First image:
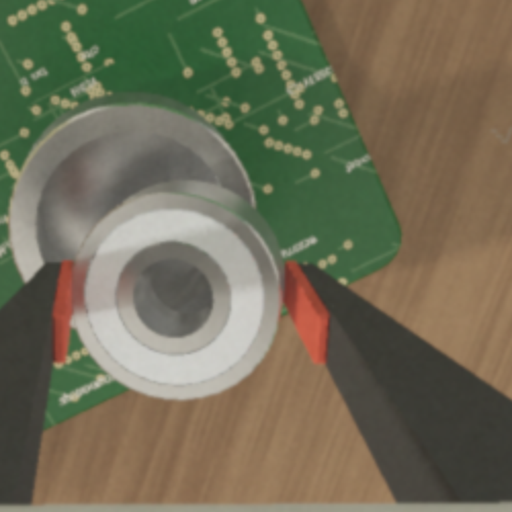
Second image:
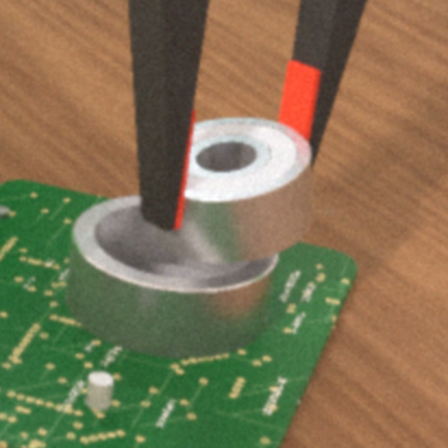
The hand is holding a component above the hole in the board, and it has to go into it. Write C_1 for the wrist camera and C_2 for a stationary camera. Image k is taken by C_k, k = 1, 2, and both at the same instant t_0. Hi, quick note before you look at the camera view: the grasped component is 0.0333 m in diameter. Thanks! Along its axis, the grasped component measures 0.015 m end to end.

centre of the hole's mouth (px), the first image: (133,228)
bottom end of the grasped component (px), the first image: (186,277)
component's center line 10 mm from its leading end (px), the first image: (177,291)
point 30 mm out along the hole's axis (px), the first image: (137,283)
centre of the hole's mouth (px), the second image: (174,239)
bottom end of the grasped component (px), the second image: (232,218)
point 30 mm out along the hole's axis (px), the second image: (191,108)
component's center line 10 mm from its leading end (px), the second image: (228,177)
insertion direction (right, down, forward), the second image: [-0.03, 0.88, 0.48]
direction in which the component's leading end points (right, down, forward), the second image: [0.19, 0.83, 0.52]
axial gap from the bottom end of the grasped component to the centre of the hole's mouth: 5.4 mm
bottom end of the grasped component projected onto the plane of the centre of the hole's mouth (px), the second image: (228,241)
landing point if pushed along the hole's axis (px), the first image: (184,267)
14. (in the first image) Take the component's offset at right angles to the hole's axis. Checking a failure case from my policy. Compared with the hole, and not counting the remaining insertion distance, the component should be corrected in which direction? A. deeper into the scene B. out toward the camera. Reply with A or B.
B
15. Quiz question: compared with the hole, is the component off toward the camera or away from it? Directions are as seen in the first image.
Away from it
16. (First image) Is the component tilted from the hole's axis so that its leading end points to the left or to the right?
right
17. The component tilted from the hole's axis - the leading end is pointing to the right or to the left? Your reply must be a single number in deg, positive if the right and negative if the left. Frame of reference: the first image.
11.4
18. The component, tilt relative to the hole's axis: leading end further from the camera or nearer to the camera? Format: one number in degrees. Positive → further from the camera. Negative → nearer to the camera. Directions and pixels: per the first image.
7.0
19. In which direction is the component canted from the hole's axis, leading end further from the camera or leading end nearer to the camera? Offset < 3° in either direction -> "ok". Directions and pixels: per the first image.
further
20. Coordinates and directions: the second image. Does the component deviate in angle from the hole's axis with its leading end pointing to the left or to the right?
right
